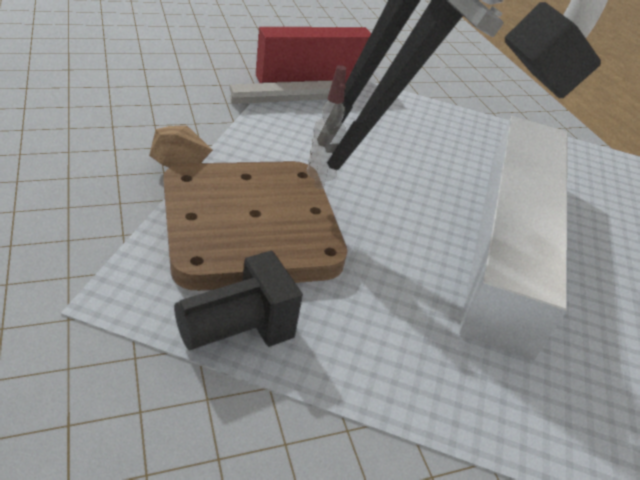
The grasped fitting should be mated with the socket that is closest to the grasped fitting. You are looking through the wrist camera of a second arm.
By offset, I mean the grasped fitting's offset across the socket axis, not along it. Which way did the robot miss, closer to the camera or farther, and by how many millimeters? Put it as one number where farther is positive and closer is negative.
+6.5 mm
